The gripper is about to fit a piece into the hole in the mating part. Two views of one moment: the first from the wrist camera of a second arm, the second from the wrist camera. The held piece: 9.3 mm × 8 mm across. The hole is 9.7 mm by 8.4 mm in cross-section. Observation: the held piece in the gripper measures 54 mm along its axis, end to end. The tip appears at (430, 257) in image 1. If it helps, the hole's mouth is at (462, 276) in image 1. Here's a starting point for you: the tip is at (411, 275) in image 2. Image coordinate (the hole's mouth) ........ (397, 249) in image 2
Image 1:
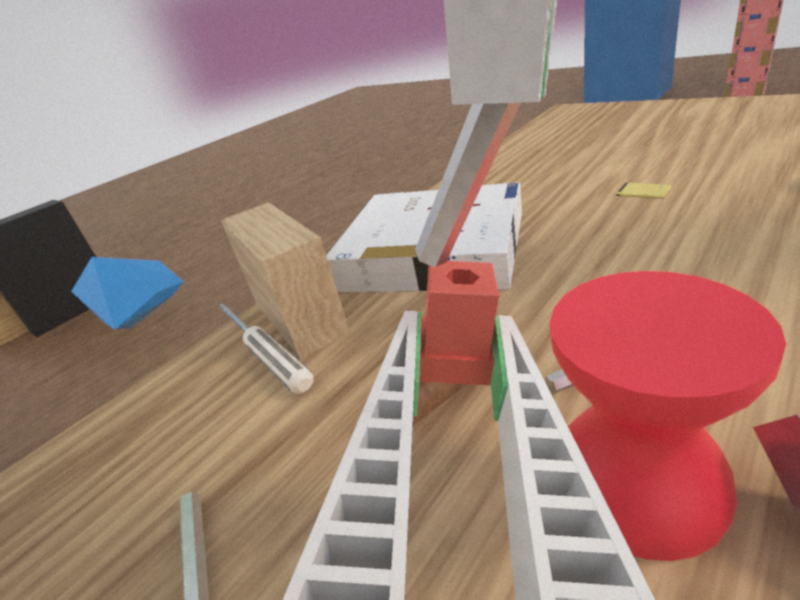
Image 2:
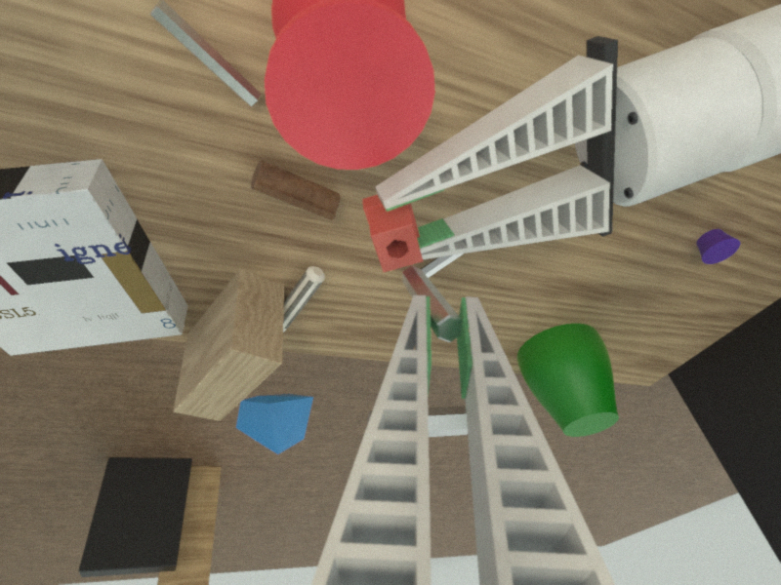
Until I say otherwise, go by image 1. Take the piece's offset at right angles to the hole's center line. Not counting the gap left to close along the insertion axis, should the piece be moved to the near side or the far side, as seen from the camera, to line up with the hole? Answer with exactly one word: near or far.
far
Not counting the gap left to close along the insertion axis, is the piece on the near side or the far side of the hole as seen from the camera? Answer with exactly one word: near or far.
near
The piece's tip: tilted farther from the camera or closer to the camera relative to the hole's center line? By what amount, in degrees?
8 degrees farther
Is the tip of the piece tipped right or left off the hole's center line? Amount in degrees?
16 degrees left
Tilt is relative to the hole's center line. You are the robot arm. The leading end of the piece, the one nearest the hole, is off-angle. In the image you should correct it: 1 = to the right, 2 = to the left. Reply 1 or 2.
1
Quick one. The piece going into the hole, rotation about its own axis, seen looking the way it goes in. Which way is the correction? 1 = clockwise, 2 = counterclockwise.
2
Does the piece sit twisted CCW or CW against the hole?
It sits twisted 13° CW.
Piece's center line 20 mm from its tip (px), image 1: (456, 195)
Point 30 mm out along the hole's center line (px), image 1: (474, 172)
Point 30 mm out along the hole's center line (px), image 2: (406, 293)
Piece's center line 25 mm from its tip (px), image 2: (426, 296)
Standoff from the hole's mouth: 7.1 mm
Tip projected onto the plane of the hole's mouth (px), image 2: (409, 266)
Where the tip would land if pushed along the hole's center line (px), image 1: (428, 279)
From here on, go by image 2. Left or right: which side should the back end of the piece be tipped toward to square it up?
Left
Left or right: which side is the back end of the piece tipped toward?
Right
